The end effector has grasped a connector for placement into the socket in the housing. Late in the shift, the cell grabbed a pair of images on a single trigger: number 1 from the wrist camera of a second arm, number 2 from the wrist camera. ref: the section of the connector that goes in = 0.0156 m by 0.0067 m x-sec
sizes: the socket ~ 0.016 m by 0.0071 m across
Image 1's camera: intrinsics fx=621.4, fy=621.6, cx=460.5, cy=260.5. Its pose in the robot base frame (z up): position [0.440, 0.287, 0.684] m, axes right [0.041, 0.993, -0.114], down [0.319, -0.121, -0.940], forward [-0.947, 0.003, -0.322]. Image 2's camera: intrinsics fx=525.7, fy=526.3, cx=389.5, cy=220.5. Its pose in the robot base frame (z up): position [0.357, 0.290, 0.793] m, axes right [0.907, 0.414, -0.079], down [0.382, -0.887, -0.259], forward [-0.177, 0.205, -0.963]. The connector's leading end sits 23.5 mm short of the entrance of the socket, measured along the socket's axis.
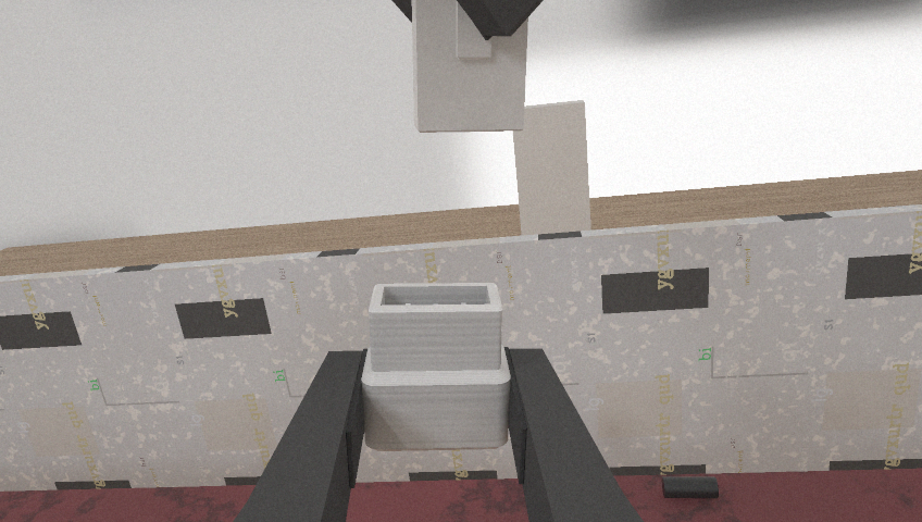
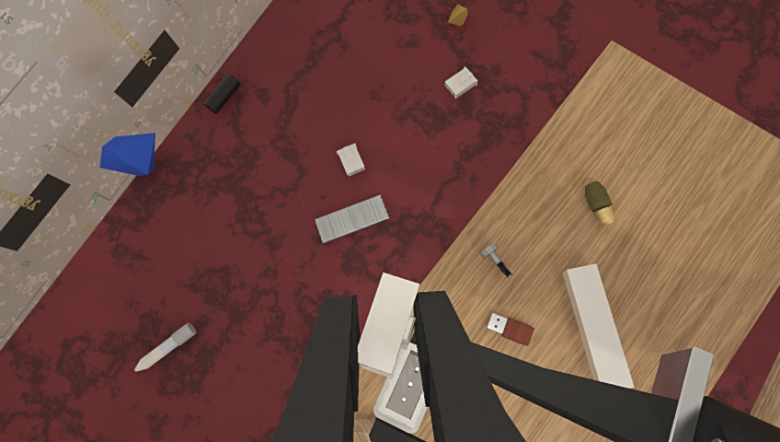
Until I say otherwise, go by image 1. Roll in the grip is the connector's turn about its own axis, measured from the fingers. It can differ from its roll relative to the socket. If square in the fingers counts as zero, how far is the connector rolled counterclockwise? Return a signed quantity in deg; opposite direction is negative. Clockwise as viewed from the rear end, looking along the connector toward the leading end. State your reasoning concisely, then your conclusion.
Across its leading end, its midline runs from (415, 129) to (518, 128)
Square in the fingers, that would run from (421, 132) to (510, 125)
So it's rolled about 22° clockwise
So: -22
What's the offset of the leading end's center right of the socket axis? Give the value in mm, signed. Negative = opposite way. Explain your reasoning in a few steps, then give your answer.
Leading end at (467, 128), socket at (435, 295)
Gap along the axis ≈ 23.5 mm
Pushed straight in, it lands at (466, 274)
Its miss has a component of 30.3 px right
Scale that way ≈ 6.37 px/mm
Offset = 30.3 / 6.37 = 4.8 mm
So: 4.8
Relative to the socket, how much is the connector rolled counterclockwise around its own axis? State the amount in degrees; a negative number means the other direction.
7
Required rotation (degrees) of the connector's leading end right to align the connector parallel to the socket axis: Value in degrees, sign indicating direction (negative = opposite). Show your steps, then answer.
Leading end at (467, 128)
10 mm back along its center line: (468, 59)
If it were straight, that would be at (468, 59)
The difference has a component of 0.0 px left
At about 6.89 px/mm, that's 0.0 / 6.89 = 0.0 mm
Its rear end leans asin(0.0 / 10) = 0° that way
So: 0
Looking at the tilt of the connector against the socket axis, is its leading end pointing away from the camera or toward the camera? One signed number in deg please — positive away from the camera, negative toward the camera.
0
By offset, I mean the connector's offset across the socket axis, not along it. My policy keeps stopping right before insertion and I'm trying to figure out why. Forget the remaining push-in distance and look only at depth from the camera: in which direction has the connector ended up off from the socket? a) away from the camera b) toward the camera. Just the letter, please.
a
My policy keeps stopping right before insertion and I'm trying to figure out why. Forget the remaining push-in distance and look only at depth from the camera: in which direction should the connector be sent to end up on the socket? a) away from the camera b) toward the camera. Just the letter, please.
b
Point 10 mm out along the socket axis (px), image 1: (435, 231)
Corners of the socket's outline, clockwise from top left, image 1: (384, 286), (486, 285), (490, 304), (380, 305)
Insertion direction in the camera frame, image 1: [-0.01, 0.94, 0.34]
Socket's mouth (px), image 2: (410, 383)
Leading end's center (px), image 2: (388, 339)
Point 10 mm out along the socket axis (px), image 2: (411, 381)
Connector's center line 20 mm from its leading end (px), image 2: (387, 323)
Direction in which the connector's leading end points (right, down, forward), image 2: [0.01, 0.35, 0.94]
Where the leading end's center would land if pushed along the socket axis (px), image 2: (389, 351)
